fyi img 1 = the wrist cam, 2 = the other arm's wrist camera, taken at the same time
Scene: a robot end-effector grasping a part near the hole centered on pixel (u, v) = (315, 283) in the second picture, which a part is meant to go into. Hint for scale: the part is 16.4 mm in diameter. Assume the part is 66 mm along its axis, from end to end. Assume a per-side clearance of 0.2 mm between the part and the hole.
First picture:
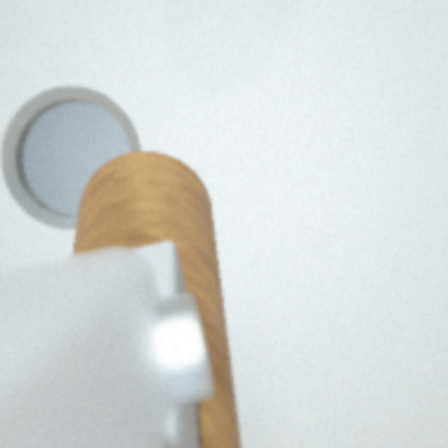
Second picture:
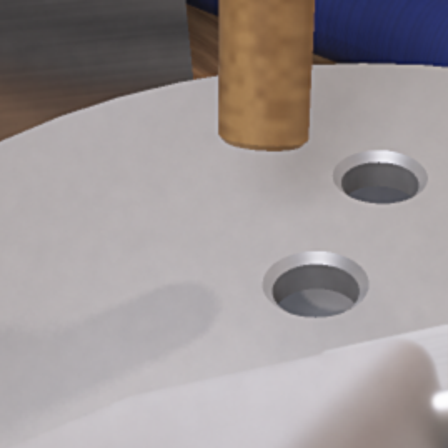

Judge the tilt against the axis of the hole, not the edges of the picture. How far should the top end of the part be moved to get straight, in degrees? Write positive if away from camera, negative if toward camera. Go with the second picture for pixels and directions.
-20°
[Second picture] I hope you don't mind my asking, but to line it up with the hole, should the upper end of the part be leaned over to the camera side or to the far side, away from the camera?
Camera side
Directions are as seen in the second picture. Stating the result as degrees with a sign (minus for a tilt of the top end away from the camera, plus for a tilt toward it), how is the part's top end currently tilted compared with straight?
-20°
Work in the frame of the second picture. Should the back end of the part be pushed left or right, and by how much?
Left, 4°
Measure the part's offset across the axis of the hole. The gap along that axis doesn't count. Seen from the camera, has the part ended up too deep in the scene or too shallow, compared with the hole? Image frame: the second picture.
Too deep
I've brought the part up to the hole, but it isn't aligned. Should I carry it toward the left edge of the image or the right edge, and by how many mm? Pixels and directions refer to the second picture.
The right edge, 9 mm
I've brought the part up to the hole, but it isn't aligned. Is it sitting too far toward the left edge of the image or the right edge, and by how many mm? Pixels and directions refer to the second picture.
The left edge, 9 mm
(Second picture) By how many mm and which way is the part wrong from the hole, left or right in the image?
9 mm left
